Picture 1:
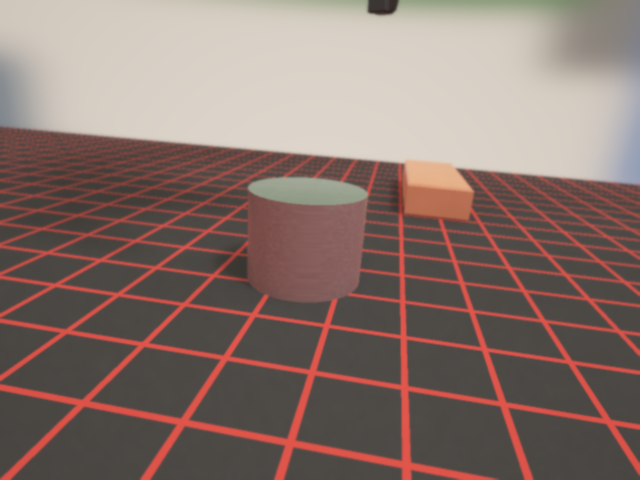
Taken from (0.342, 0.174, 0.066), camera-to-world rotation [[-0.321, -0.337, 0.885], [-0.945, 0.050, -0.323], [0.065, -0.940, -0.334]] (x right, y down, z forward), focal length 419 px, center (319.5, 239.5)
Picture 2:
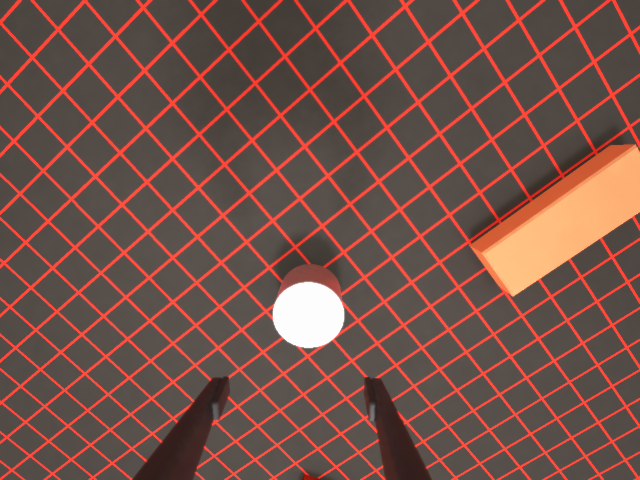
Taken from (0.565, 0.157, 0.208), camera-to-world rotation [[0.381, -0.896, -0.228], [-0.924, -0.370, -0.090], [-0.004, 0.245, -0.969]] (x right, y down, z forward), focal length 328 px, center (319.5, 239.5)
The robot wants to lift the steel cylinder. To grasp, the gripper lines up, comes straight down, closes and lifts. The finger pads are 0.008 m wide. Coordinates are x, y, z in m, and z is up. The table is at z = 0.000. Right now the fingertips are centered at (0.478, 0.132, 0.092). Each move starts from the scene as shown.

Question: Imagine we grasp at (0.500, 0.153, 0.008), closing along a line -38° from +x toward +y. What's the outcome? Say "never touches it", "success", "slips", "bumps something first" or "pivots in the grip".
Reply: never touches it

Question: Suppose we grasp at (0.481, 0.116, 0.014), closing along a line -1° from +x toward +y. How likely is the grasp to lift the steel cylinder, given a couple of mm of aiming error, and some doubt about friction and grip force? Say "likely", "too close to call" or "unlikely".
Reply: too close to call

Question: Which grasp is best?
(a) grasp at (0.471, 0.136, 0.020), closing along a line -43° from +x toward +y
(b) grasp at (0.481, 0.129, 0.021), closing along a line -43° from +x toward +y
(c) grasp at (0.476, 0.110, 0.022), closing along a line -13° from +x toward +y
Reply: (b)

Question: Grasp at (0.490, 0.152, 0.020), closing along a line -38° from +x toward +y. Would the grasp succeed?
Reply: No.

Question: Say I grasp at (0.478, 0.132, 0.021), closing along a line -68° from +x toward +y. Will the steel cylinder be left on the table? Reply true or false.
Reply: false

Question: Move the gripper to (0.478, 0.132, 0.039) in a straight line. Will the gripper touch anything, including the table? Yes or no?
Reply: No
